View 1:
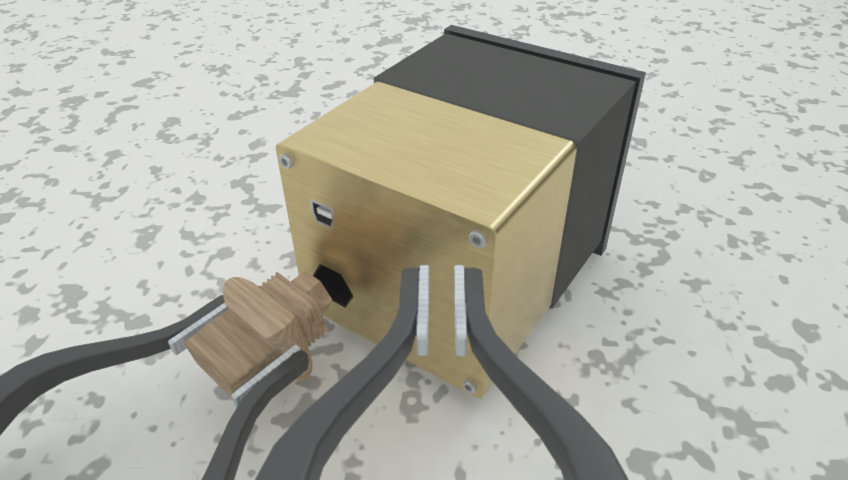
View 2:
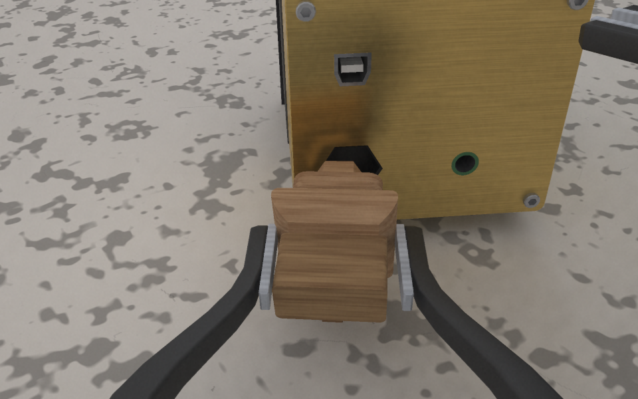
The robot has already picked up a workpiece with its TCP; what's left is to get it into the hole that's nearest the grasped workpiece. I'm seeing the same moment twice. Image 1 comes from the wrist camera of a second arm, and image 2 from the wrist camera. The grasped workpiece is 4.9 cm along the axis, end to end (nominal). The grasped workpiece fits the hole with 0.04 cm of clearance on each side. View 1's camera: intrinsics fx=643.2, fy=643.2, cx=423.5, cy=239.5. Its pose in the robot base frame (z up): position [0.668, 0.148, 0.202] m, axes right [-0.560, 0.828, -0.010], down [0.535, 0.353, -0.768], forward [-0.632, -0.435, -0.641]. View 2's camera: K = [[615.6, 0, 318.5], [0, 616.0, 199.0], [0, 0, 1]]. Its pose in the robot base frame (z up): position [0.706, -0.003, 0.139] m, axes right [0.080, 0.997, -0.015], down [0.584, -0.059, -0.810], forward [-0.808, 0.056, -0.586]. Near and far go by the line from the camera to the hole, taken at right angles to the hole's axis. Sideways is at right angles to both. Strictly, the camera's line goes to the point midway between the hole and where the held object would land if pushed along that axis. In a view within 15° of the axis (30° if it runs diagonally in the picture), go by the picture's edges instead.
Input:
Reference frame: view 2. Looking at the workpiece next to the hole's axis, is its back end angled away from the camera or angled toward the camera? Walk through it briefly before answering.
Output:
Tip at (339, 179)
30 mm back along its center line: (334, 250)
If it were straight, that would be at (351, 240)
The difference has a component of 8.6 px away from the camera
At about 2.75 px/mm, that's 8.6 / 2.75 = 3.1 mm
Its back end leans asin(3.1 / 30) = 6° that way, so its tip points toward the camera
Final answer: away
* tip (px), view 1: (317, 289)
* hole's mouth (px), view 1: (332, 286)
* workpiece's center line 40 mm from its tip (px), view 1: (231, 358)
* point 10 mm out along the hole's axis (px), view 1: (315, 301)
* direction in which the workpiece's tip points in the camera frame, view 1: [0.68, -0.57, 0.46]
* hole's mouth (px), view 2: (350, 170)
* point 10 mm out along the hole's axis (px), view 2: (354, 188)
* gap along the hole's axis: 4.3 mm
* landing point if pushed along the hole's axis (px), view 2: (338, 171)
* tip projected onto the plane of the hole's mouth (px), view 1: (324, 282)
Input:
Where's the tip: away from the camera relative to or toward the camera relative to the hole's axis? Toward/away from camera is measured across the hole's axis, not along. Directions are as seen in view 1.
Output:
away
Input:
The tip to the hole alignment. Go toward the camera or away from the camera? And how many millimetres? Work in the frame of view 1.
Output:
toward, 2.7 mm
